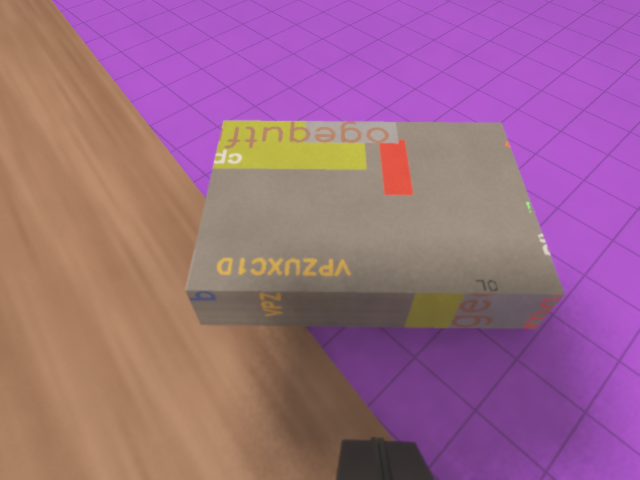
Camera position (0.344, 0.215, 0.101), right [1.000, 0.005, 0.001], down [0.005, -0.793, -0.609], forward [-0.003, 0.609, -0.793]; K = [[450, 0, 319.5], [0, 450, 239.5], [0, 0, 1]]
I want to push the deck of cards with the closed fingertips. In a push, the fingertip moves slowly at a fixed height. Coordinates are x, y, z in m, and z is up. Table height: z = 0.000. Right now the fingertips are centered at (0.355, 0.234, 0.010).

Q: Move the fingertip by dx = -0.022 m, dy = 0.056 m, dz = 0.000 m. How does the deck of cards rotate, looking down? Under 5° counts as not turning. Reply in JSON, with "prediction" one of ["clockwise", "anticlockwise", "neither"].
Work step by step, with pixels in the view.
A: The push goes from (376, 455) to (277, 223).
In the view, it goes mostly up.
The center of mass is at (364, 214). Projected to the push's height, it's at (365, 209).
The push's line passes left of the center of mass.
Pushing up, left of the center of mass, turns it clockwise.
Answer: {"prediction": "clockwise"}

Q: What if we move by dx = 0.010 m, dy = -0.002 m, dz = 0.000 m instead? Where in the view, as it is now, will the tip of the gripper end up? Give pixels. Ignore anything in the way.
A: (432, 466)

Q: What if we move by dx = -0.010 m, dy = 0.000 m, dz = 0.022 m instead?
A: (322, 420)
